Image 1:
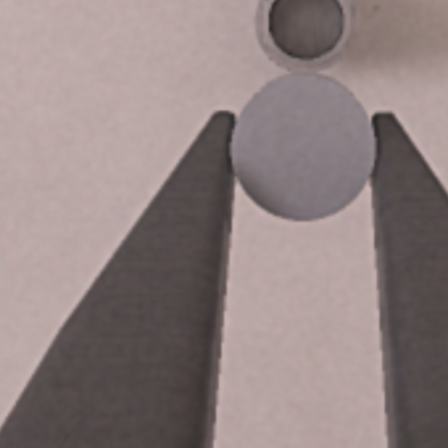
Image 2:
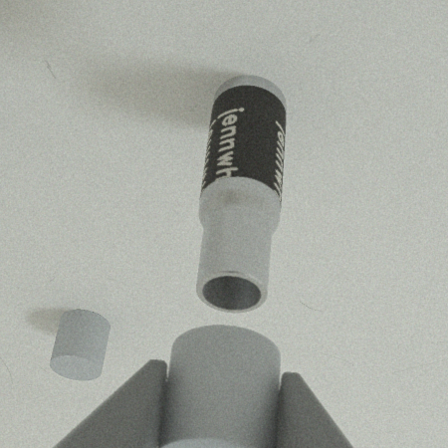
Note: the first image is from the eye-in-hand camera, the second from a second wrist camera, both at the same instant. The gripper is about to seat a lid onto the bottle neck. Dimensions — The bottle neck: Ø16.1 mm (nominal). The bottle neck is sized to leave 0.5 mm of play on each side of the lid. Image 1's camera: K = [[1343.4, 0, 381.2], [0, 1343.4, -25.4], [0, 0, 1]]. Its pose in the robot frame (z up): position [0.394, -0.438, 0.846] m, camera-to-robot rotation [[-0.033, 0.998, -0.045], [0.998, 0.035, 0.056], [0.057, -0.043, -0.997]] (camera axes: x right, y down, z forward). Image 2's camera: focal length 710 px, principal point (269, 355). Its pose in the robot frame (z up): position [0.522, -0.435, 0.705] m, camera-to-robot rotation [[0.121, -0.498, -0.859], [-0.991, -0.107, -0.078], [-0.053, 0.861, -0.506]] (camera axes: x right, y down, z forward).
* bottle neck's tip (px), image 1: (306, 21)
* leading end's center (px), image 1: (303, 136)
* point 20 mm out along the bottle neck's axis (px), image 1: (306, 20)
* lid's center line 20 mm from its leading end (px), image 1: (303, 147)
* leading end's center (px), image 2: (226, 353)
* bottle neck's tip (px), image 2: (231, 293)
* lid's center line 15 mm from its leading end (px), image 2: (219, 428)
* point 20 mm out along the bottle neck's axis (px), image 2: (224, 372)
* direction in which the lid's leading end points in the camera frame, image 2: [0.05, -0.86, 0.51]
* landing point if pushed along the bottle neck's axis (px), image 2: (237, 242)
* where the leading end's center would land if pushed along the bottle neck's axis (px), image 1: (303, 124)
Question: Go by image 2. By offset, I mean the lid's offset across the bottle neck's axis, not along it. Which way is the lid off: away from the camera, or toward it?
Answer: toward
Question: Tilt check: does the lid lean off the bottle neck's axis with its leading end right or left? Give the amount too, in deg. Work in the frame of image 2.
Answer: 0°
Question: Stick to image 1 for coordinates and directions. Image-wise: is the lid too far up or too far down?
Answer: Too far down
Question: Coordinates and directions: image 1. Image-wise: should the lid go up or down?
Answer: Up
